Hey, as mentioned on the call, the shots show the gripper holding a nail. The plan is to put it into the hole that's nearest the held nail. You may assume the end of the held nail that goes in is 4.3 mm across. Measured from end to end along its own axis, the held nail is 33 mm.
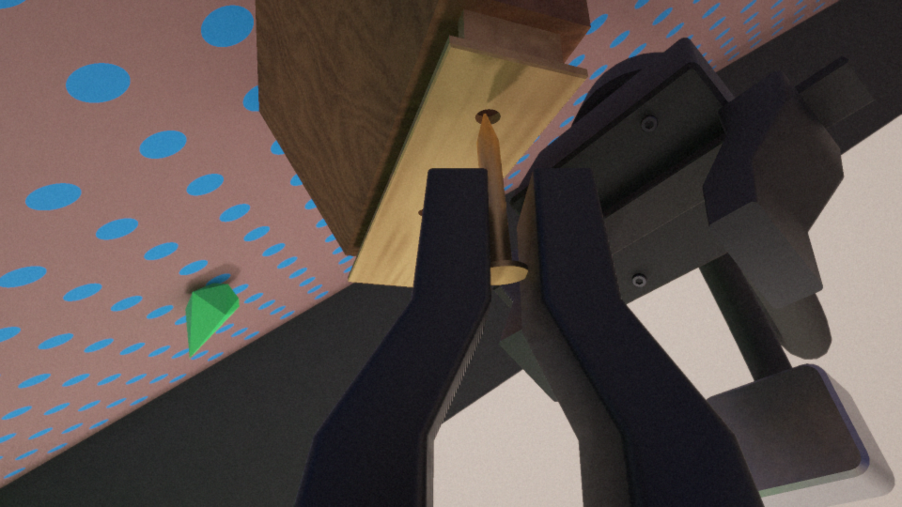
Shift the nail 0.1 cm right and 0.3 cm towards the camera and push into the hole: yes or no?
No. That move goes the wrong way. Swing the nail's back end 2° left, pivoting on its tip. Move the nail 0.1 cm right and 0.3 cm away from the camera. Then guide it straight in.
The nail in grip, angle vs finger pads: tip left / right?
Left
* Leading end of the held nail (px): [484, 114]
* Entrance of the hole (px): [487, 117]
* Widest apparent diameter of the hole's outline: 25 px
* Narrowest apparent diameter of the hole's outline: 16 px
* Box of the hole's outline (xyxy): [475, 109, 500, 125]
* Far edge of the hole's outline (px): [488, 125]
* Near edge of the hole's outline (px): [487, 109]
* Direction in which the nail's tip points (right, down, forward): [-0.06, -0.92, 0.38]
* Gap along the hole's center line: 0.2 cm
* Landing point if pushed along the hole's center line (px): [484, 107]
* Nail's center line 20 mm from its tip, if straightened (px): [489, 206]
